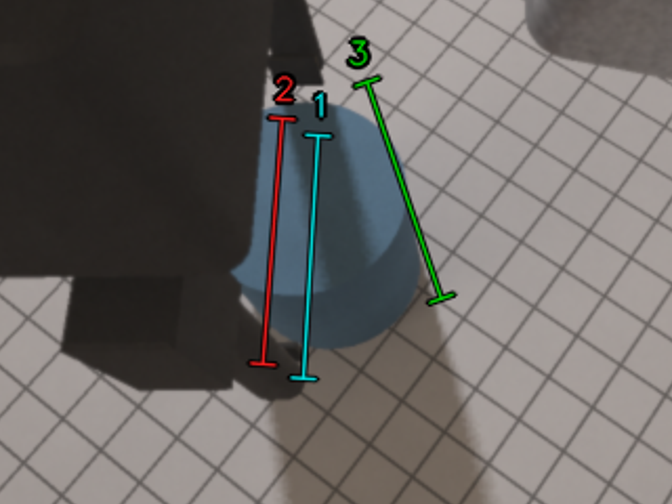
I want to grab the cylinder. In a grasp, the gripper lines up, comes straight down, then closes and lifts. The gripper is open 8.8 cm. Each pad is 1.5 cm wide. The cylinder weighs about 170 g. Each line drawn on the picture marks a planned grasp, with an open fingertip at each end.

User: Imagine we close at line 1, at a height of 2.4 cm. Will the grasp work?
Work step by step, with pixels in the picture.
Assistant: Open fingertips: [318, 135] and [303, 378]
Way in: clear.
The fingers overlap it by 3.8 cm from their tips.
Width at the pads: 6.2 cm
Once gripped, the pads press on it head-on.
Weight: about 170 g
Center of mass: [319, 233], 0.4 cm horizontally from the middle of where it's gripped
The pads can hold that.
Answer: Yes.
